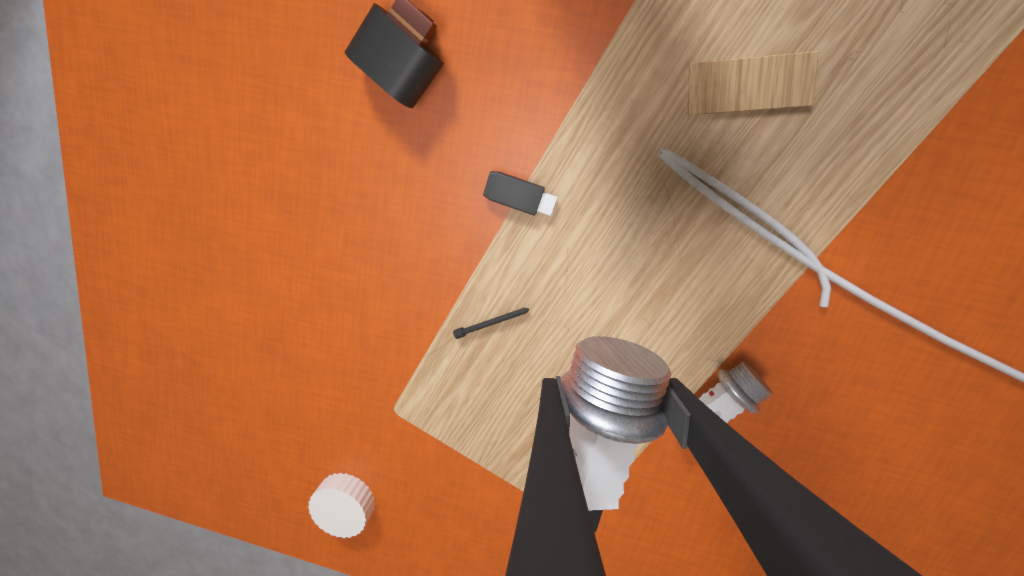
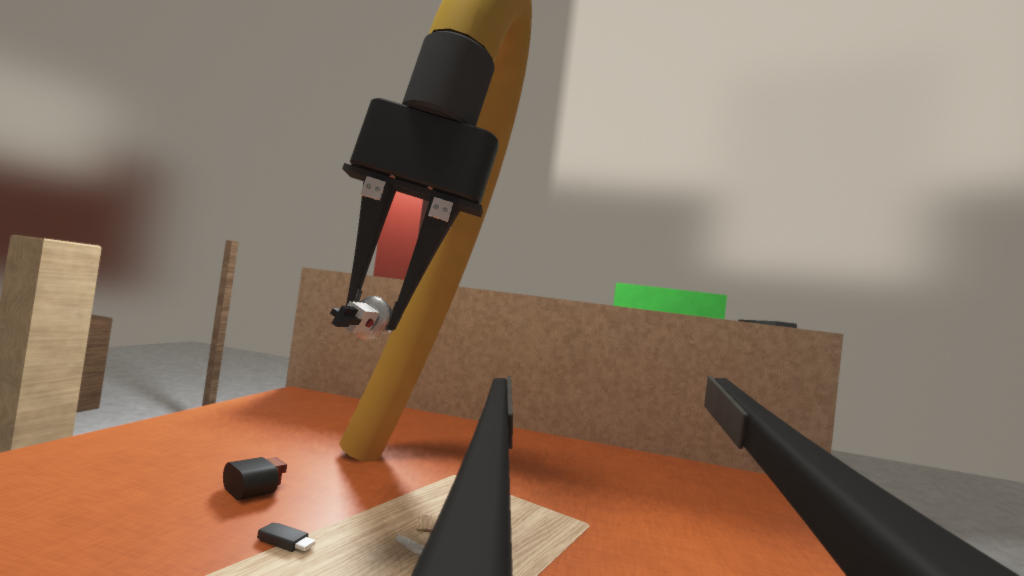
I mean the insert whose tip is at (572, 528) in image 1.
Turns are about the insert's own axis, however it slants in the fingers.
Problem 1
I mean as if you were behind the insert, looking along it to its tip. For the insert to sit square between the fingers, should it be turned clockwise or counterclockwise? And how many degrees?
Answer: 14.4 degrees clockwise
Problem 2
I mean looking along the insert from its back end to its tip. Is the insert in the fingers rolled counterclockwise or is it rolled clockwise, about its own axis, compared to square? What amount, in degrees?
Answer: 14.4 degrees counterclockwise
